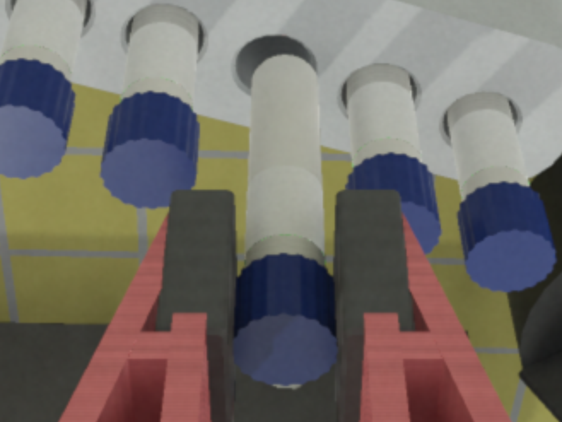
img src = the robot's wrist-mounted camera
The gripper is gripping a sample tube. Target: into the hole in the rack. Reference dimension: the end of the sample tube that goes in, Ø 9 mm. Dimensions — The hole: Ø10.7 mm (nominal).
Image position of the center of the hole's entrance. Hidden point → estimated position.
(273, 68)
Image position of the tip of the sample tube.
(284, 79)
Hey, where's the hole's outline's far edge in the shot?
(274, 98)
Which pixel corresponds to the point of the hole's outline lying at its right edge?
(312, 68)
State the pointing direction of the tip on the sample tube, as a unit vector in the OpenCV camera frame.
[0.00, -0.58, 0.82]
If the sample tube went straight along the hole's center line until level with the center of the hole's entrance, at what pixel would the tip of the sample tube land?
(284, 72)
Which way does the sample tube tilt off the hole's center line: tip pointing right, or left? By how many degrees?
1° right
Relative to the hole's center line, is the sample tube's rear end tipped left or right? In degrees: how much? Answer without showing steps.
1° left
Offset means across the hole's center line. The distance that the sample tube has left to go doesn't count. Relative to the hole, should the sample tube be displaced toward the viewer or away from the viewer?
Toward the viewer
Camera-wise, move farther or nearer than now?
Nearer
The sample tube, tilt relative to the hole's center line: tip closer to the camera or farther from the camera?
Farther
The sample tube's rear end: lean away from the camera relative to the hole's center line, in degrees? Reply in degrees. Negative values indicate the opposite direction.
-2
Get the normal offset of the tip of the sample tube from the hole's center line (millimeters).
1.6
